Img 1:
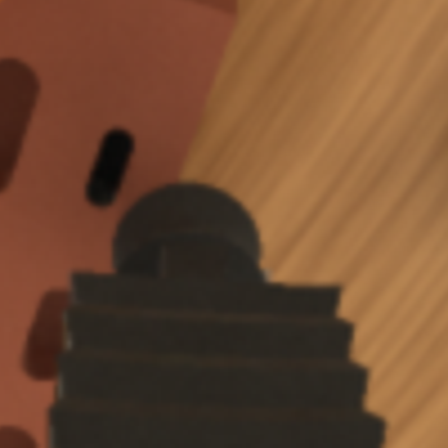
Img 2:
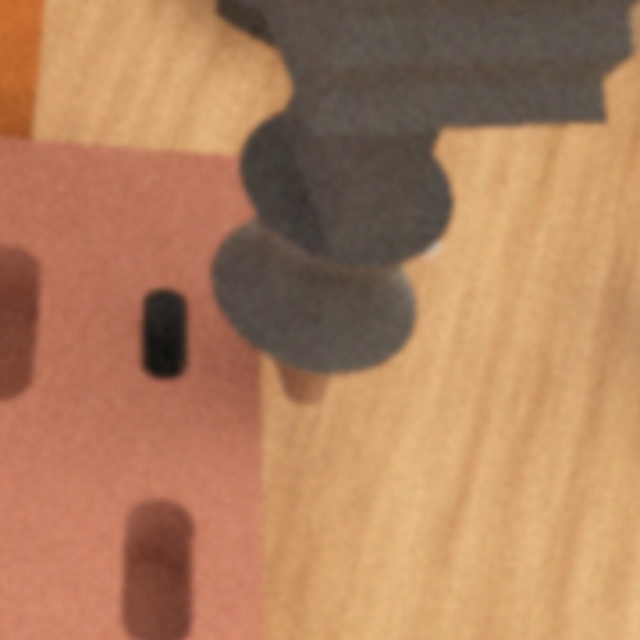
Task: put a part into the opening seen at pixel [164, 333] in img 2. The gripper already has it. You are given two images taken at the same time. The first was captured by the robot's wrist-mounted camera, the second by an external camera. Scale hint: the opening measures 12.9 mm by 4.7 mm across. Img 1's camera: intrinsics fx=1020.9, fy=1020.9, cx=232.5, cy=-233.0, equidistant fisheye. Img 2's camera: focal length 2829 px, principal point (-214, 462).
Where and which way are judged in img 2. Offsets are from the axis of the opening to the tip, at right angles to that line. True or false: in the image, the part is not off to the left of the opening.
True
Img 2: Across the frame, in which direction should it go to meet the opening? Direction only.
left
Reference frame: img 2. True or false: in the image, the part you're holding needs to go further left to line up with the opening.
True
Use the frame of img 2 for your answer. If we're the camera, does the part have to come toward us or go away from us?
away from us
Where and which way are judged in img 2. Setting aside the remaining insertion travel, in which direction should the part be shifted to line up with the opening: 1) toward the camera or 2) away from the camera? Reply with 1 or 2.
2
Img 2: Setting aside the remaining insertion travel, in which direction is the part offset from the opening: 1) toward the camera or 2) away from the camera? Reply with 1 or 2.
1
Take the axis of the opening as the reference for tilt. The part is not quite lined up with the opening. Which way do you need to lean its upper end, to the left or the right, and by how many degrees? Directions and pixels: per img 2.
To the left, 4°
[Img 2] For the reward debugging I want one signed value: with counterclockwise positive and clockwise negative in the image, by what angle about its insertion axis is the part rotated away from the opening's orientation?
14°
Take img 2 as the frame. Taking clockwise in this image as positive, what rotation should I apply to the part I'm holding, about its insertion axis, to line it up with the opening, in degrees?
+14°
